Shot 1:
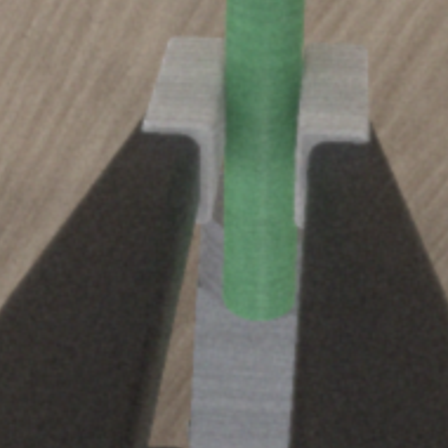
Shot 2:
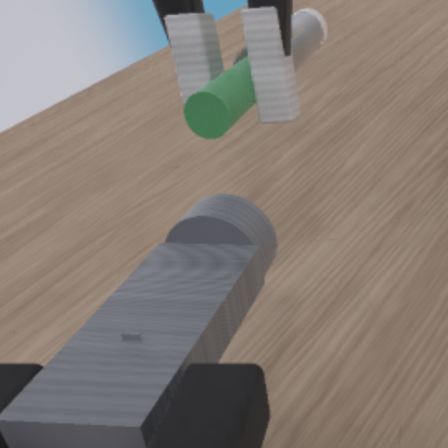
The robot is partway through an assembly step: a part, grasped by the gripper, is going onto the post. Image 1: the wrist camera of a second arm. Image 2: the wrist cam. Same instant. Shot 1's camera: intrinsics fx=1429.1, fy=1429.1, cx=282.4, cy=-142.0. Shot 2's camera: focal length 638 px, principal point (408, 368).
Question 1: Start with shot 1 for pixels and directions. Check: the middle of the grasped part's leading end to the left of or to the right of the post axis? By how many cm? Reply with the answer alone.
Right, 0.16 cm
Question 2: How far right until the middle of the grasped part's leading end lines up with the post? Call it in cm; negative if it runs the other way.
-0.16
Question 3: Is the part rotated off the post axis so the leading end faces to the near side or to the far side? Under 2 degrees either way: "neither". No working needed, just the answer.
neither
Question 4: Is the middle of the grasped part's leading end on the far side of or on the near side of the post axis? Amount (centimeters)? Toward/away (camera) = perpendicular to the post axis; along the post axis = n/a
Far side, 2.61 cm
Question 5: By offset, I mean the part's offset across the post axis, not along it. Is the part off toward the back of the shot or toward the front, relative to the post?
Toward the back
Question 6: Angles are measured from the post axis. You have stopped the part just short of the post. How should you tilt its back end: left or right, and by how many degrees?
Right, 3°
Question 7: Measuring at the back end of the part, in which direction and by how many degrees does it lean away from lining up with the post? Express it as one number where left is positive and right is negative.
+3°
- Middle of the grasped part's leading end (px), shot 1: (272, 201)
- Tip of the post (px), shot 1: (259, 296)
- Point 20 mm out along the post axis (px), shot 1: (256, 411)
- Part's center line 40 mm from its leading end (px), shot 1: (255, 403)
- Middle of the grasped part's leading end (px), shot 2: (232, 237)
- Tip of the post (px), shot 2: (206, 116)
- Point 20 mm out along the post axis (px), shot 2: (176, 142)
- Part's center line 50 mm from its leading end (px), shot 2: (141, 358)
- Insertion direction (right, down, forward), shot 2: [0.03, -0.57, 0.82]
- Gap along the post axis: 0.35 cm
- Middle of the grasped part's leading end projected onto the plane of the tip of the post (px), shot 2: (235, 231)
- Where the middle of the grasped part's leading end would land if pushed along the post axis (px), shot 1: (272, 181)
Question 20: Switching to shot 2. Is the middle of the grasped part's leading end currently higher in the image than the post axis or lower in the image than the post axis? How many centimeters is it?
Lower, 2.60 cm
